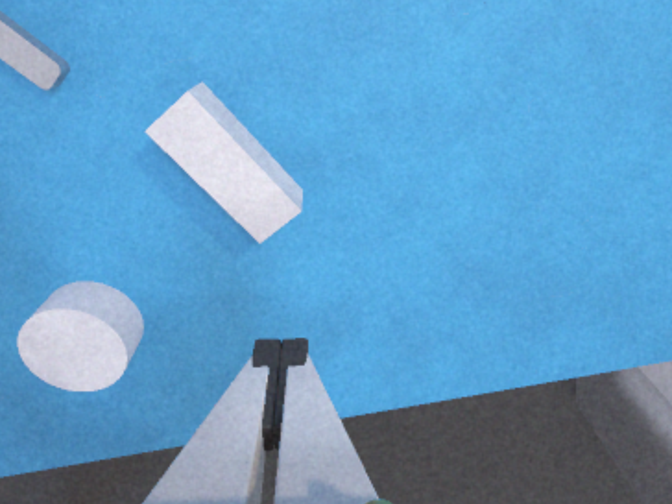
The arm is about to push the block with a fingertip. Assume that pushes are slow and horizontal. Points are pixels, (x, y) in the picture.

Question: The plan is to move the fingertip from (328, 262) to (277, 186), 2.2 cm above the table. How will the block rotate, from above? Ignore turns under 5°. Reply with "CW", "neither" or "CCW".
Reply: CCW
